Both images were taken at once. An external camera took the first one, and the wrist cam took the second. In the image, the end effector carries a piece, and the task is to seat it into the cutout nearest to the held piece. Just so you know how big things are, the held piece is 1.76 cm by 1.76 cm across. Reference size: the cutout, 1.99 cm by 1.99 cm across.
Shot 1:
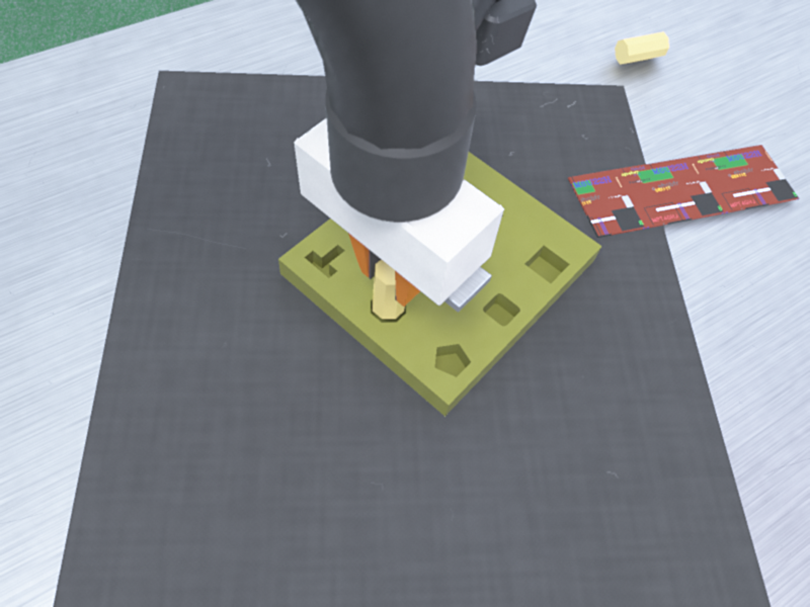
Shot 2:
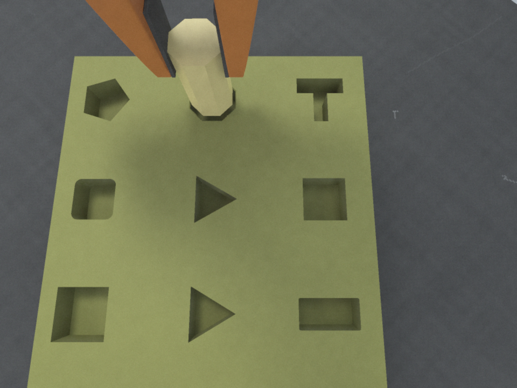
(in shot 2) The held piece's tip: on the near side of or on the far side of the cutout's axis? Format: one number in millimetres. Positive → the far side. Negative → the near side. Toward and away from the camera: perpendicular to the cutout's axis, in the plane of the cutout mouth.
0.2
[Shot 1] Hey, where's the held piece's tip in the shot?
(388, 305)
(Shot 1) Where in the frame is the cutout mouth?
(388, 306)
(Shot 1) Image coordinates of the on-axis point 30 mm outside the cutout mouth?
(391, 278)
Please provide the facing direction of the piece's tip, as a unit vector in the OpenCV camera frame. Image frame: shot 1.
[-0.08, 0.51, 0.86]
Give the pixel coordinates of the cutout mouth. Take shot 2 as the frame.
(212, 99)
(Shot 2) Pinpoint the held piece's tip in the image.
(212, 97)
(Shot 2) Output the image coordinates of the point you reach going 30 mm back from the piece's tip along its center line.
(198, 53)
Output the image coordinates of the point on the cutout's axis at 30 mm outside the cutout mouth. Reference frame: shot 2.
(199, 57)
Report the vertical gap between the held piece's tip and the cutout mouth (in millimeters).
1.7 mm
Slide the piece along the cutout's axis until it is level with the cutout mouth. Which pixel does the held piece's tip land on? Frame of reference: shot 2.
(212, 99)
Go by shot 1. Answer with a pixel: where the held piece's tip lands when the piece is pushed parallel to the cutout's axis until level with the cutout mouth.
(387, 306)
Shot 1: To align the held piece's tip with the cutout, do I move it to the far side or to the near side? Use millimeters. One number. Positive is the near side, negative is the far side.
-0.1
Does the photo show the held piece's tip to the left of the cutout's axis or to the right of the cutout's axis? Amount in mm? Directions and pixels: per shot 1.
Left, 0.2 mm
